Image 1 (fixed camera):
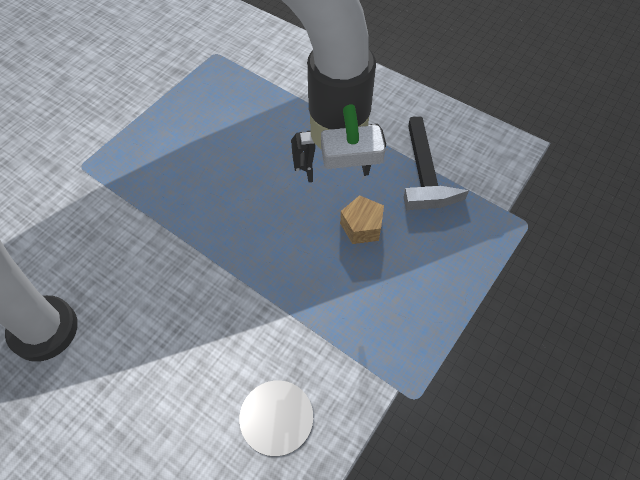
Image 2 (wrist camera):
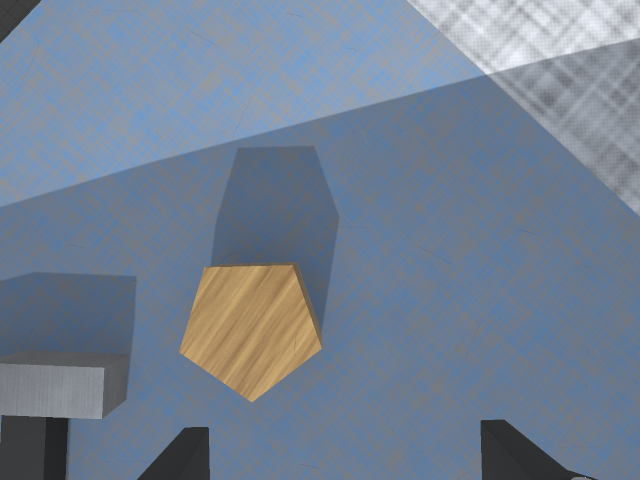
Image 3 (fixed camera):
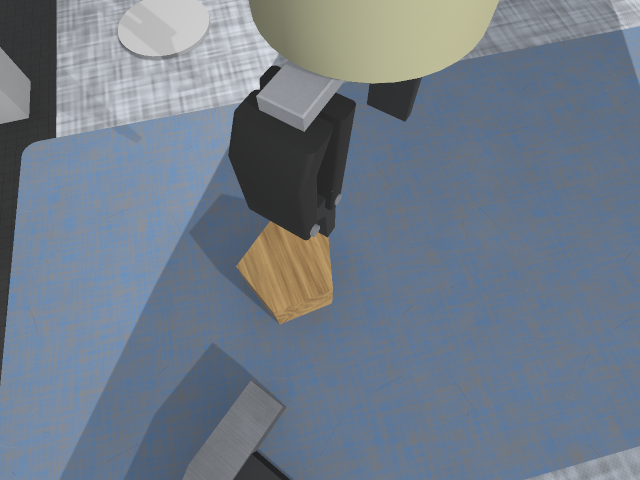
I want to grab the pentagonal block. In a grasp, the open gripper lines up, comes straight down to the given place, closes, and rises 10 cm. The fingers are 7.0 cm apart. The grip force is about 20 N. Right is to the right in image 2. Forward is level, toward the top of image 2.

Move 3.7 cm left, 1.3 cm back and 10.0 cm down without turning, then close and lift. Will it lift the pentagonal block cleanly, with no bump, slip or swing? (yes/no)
no

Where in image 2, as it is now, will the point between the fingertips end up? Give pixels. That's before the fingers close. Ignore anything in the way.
(259, 385)

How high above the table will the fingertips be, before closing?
1.9 cm

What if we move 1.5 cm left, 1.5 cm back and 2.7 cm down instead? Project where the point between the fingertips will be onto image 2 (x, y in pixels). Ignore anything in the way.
(293, 469)

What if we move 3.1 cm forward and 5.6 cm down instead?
(336, 310)

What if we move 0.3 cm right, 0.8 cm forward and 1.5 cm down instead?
(353, 412)

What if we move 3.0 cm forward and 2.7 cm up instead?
(354, 388)

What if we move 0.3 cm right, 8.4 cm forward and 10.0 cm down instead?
(338, 192)
